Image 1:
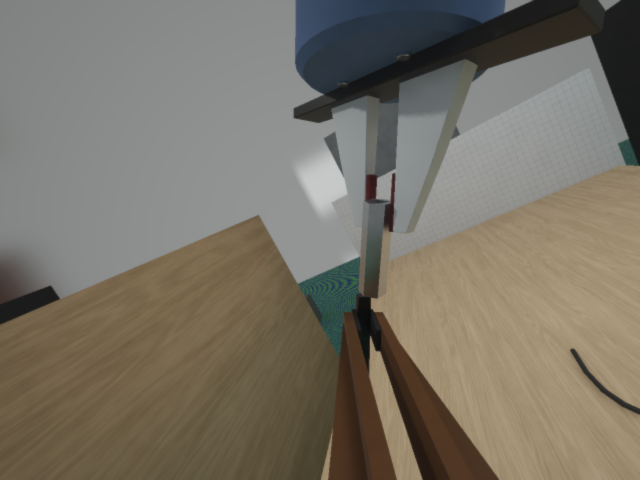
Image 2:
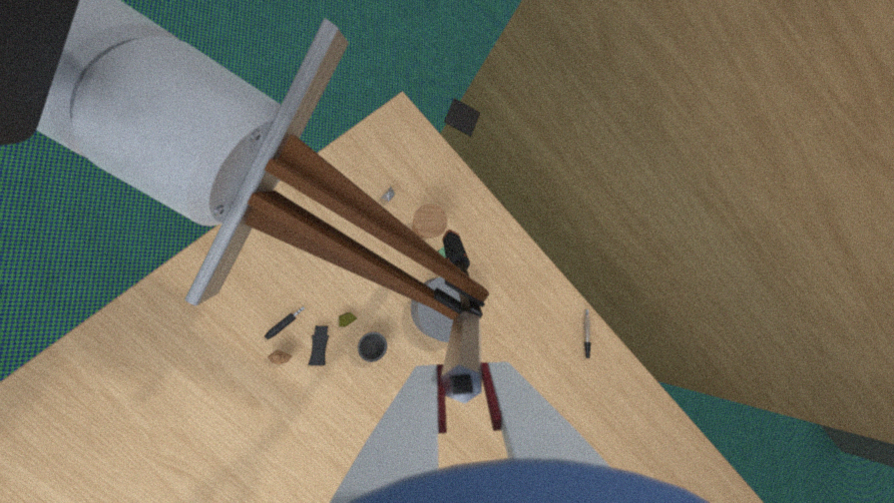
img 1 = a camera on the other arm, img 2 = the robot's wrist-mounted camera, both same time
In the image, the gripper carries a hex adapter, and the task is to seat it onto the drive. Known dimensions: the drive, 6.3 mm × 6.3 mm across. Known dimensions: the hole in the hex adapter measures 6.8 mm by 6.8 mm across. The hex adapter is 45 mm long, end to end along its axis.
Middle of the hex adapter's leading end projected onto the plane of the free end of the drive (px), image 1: [371, 295]
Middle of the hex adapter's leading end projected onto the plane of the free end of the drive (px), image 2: [466, 322]
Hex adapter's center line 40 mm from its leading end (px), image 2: [462, 375]
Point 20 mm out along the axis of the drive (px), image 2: [480, 341]
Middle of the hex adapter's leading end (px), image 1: [372, 292]
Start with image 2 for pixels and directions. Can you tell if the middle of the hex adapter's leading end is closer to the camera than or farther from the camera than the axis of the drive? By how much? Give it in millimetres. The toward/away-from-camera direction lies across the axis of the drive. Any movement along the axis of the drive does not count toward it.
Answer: Farther, 2 mm
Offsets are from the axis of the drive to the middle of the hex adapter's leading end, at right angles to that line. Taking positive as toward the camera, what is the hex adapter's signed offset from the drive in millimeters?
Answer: -2 mm
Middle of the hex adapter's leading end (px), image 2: [467, 324]
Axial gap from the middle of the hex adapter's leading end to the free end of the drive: 2 mm
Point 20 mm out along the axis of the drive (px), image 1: [364, 255]
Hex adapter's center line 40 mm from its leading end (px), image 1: [377, 212]
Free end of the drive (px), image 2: [473, 317]
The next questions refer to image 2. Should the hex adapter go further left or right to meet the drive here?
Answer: right
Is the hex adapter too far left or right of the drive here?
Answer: left
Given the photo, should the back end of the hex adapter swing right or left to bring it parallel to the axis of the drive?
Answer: Right
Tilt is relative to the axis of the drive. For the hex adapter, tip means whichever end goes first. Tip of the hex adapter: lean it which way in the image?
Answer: Left
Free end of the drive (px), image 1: [363, 295]
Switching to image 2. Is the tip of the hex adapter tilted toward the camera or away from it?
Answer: away
